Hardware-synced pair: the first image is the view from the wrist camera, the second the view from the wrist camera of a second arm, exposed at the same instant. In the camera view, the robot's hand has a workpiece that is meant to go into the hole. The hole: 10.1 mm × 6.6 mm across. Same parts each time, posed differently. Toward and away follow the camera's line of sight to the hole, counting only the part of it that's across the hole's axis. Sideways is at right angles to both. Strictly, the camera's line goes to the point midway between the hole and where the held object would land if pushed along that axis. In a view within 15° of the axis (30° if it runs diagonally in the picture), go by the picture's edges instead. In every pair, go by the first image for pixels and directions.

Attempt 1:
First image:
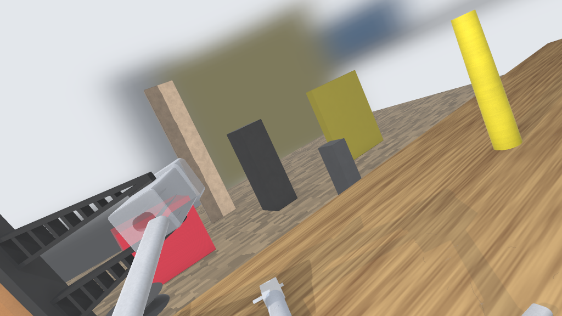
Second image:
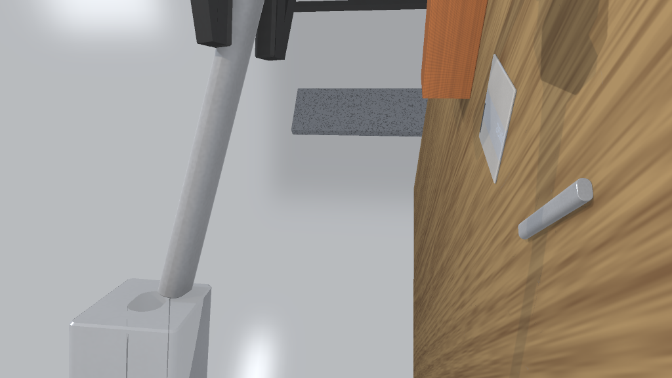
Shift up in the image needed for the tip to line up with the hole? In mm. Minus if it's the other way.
+0.2
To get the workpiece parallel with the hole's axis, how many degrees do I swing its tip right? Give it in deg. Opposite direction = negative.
+6
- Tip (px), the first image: (158, 222)
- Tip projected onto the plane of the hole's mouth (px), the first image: (159, 222)

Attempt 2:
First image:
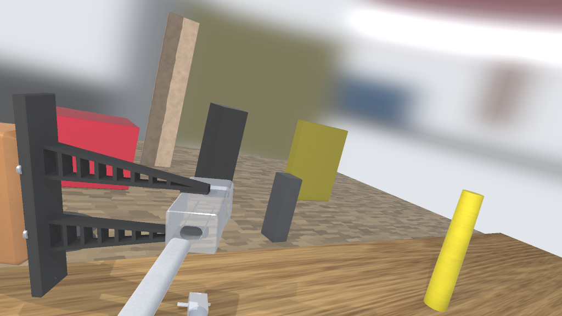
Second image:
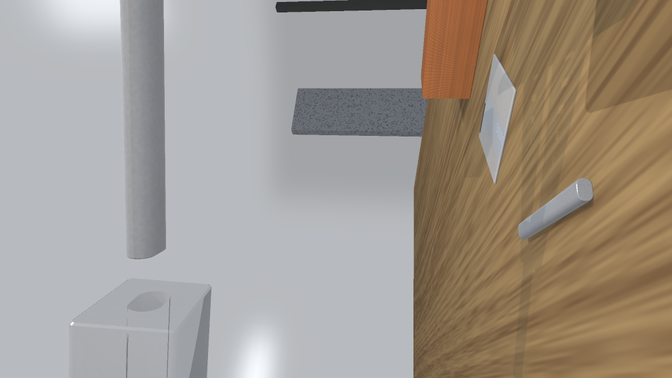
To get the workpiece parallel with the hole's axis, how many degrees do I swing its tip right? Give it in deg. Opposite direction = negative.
-1
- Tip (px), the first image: (180, 244)
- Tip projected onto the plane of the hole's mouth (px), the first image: (186, 232)

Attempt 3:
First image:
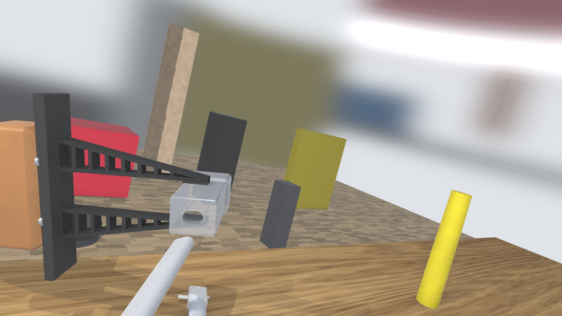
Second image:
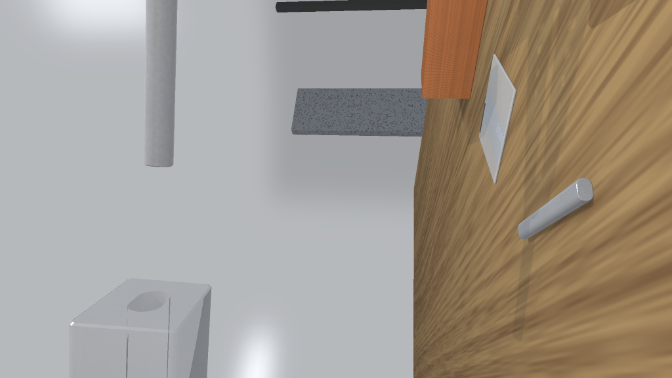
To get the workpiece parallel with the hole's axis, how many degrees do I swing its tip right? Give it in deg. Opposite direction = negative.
-2
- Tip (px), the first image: (183, 243)
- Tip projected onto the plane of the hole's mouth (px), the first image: (198, 217)
